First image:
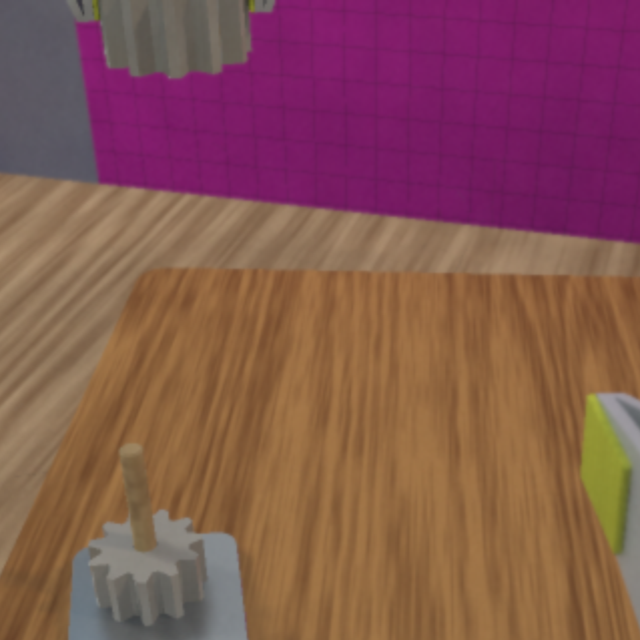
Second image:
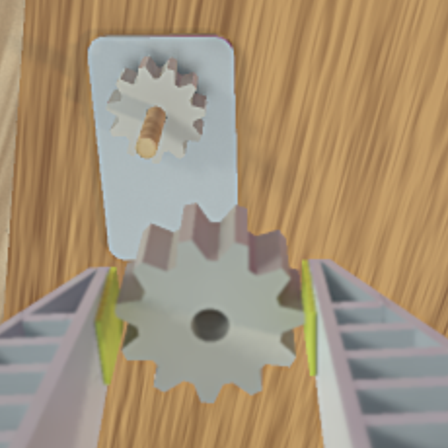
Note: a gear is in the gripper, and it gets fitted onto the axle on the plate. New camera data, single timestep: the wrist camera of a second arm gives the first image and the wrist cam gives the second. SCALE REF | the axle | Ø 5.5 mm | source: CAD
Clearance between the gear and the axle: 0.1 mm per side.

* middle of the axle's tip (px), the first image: (130, 448)
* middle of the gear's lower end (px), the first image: (178, 55)
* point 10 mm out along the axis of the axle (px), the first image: (125, 412)
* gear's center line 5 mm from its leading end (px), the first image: (175, 28)
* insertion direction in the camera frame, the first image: [0.01, 0.81, 0.59]
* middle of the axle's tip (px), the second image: (146, 149)
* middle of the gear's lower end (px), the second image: (213, 282)
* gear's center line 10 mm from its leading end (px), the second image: (211, 312)
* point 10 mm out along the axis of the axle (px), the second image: (142, 162)
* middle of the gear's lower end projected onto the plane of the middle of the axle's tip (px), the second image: (222, 125)
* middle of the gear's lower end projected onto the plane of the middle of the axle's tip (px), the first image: (214, 426)
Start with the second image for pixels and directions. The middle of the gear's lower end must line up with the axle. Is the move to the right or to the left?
left
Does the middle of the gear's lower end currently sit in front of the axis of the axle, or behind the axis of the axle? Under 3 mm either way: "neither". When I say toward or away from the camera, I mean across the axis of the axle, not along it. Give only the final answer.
in front
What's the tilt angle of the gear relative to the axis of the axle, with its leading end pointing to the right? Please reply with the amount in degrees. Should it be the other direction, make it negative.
0
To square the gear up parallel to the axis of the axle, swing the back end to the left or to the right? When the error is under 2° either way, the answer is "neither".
neither
